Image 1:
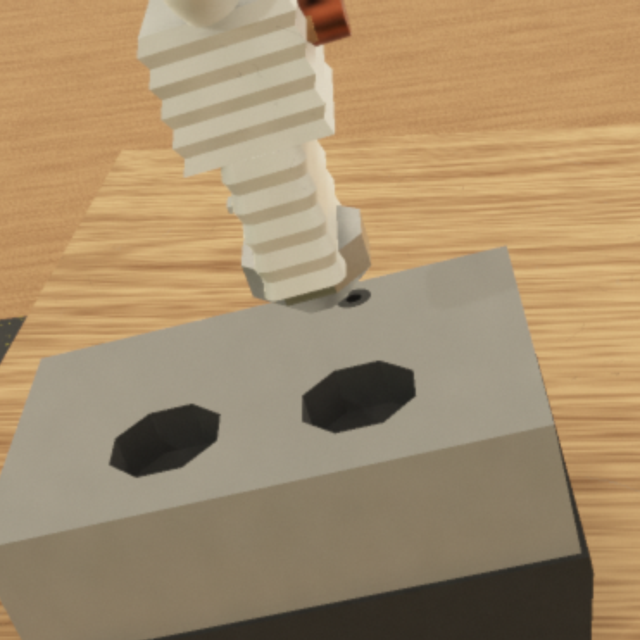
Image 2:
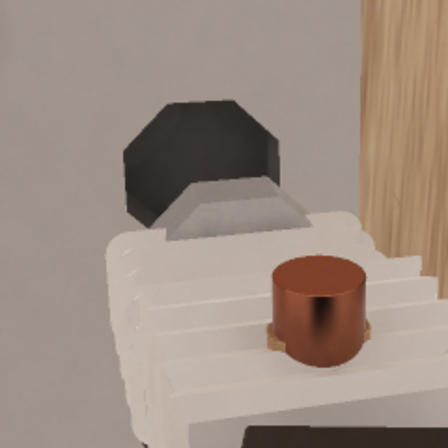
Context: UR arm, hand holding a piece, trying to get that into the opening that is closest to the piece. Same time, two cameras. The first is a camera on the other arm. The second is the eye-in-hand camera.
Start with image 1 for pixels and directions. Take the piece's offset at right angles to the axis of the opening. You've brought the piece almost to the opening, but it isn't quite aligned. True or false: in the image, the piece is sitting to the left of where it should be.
True

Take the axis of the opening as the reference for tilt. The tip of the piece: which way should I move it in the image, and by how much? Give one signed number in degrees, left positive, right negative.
2°

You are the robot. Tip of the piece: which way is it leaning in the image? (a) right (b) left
a

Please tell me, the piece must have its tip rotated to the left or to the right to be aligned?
To the left.

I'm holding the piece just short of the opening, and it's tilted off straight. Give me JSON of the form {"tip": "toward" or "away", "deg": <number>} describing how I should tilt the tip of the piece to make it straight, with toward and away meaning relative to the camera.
{"tip": "toward", "deg": 2}

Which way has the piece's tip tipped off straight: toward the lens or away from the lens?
Away from the lens, by 2°.

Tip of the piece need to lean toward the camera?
Yes
